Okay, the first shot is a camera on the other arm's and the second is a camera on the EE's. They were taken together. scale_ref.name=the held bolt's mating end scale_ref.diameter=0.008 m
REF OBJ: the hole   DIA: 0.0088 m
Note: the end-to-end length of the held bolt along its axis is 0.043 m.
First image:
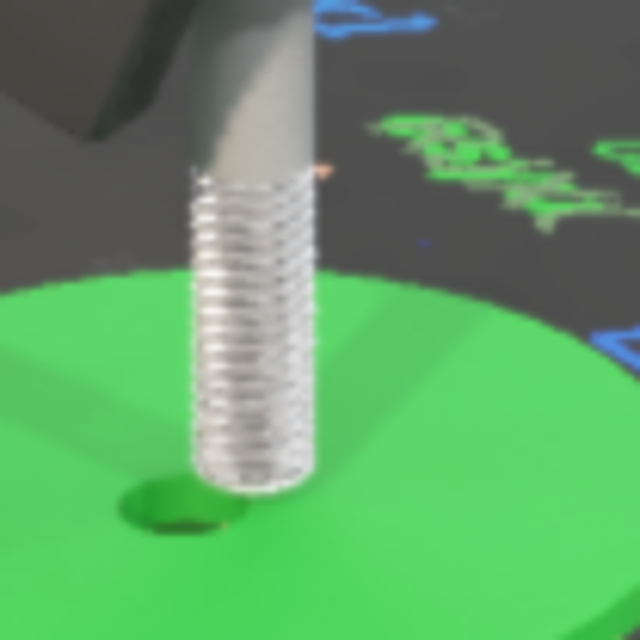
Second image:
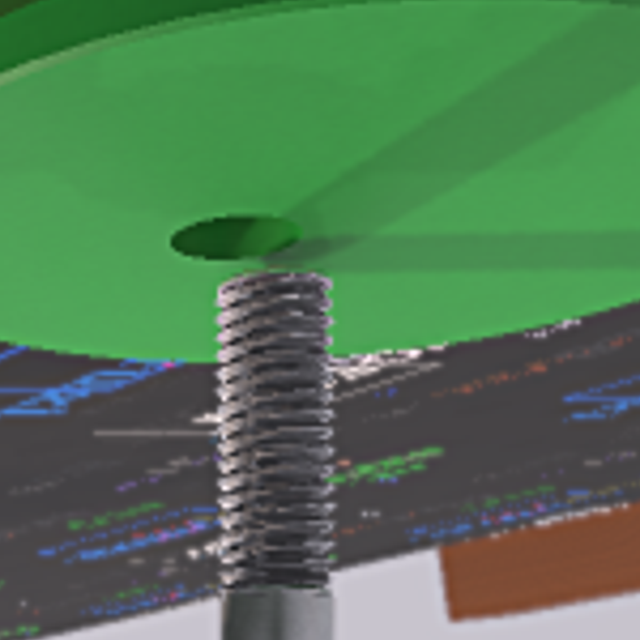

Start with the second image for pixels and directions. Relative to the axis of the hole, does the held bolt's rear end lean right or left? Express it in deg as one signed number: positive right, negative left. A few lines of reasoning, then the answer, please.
Leading end at (273, 282)
20 mm back along its center line: (276, 570)
If it were straight, that would be at (276, 569)
The difference has a component of 0.5 px left
At about 14.86 px/mm, that's 0.5 / 14.86 = 0.0 mm
Its rear end leans asin(0.0 / 20) = 0° that way
Answer: 0
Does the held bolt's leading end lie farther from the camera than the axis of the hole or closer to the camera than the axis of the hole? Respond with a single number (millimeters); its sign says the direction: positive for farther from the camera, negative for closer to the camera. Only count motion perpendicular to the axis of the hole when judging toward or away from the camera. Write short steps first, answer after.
The second image: leading end at (273, 282), hole at (235, 238)
The first image: leading end at (254, 468), hole at (183, 505)
Let g be the gap along the axis, d the offset away from the second image's camera, and s the offset to the right in the second image
s ≈ 2.5 mm
In the second image it looks 3.1 mm out along the axis: 0.95 g + 0.32 d = 3.1
In the first image it looks 4.8 mm across the axis (right is positive): 0.96 d + 0.27 s = 4.8
Solving: g = 1.8 mm, d = 4.3 mm
Answer: 4.3
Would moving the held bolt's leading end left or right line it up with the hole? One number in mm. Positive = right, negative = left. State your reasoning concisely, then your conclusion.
Leading end at (273, 282), hole at (235, 238)
Gap along the axis ≈ 1.9 mm
Pushed straight in, it lands at (273, 256)
Its miss has a component of 37.5 px right
Scale that way ≈ 15.01 px/mm
Offset = 37.5 / 15.01 = 2.5 mm
Answer: -2.5
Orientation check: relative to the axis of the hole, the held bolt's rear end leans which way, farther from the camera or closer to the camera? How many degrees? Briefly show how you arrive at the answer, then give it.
Leading end at (273, 282)
20 mm back along its center line: (276, 570)
If it were straight, that would be at (276, 569)
The difference has a component of 0.8 px farther from the camera
At about 2.14 px/mm, that's 0.8 / 2.14 = 0.4 mm
Its rear end leans asin(0.4 / 20) = 1° that way, so its leading end points closer to the camera
Answer: 1° farther
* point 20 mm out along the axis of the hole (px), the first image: (173, 225)
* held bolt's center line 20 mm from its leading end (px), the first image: (253, 187)
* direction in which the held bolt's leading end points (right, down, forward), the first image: [0.04, 0.86, 0.51]
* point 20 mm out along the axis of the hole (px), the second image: (238, 533)
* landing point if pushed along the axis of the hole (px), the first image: (255, 493)
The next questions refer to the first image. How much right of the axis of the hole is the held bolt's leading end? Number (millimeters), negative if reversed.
4.7
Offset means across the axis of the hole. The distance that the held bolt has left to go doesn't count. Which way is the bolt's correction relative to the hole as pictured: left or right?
Left
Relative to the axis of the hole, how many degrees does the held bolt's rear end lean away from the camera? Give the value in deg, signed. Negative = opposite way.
0
